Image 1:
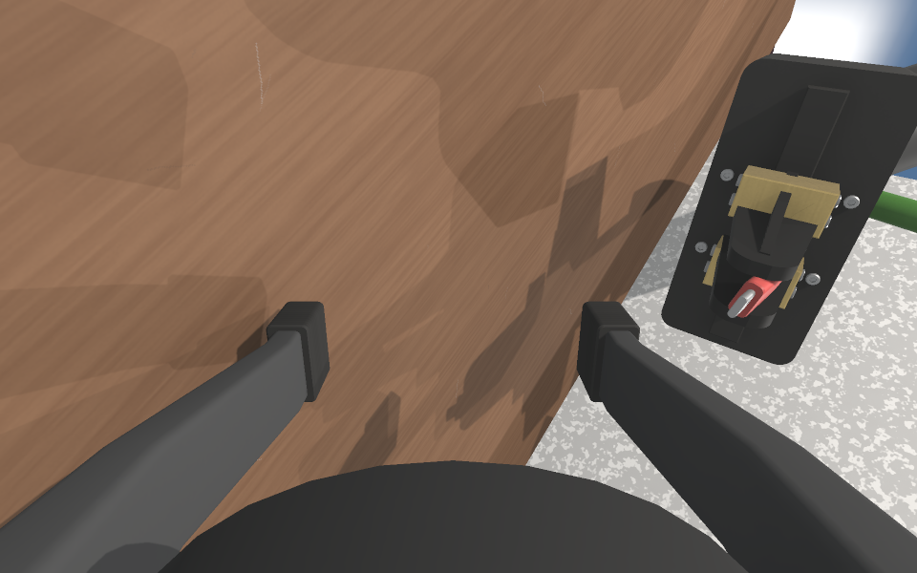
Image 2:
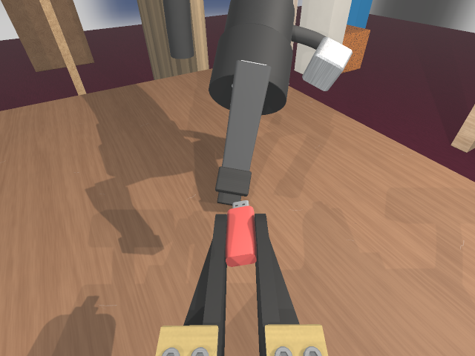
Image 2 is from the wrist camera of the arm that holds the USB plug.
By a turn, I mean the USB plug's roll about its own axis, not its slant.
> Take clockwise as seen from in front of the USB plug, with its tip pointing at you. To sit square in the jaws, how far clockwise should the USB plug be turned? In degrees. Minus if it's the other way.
-12
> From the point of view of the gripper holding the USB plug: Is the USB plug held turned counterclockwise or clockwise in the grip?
counterclockwise
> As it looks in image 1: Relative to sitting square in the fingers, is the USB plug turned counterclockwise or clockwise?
clockwise
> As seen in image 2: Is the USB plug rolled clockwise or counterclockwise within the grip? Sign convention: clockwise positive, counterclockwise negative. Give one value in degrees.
-12
